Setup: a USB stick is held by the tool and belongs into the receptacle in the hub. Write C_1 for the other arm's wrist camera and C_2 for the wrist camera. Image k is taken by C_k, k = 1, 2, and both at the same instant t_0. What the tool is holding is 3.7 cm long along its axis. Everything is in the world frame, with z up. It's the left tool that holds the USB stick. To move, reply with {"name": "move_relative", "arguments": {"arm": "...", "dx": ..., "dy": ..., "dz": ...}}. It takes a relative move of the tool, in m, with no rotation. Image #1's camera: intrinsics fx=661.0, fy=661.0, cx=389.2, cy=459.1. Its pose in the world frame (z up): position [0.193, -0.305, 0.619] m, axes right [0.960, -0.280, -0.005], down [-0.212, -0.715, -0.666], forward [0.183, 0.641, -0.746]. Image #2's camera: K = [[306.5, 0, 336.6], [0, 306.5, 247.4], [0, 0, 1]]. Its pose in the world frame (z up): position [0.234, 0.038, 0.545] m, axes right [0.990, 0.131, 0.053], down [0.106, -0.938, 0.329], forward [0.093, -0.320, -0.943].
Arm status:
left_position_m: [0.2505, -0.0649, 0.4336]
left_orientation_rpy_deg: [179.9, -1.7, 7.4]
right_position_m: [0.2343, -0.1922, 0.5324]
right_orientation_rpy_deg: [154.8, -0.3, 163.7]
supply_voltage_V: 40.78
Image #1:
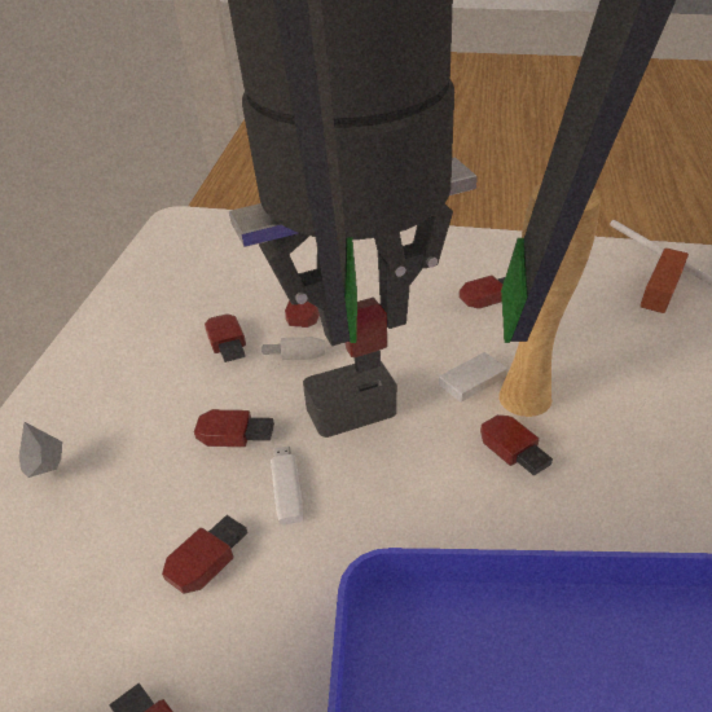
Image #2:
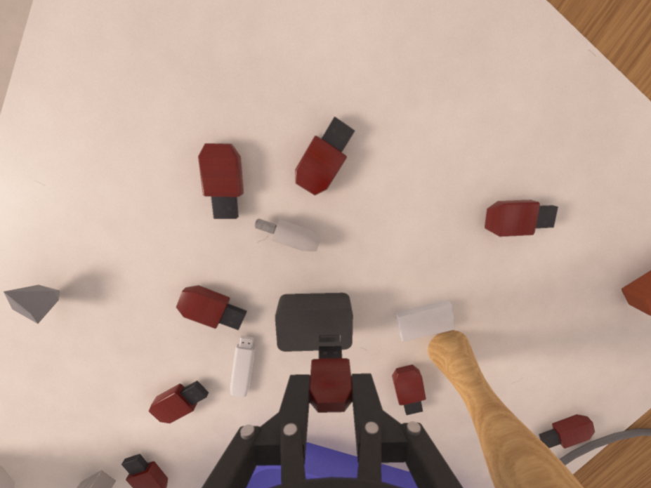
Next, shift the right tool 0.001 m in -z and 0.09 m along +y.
{"name": "move_relative", "arguments": {"arm": "right", "dx": 0.0000, "dy": 0.0900, "dz": -0.0010}}

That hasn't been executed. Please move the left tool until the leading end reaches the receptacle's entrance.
{"name": "move_relative", "arguments": {"arm": "left", "dx": 0.0001, "dy": -0.0011, "dz": -0.0108}}
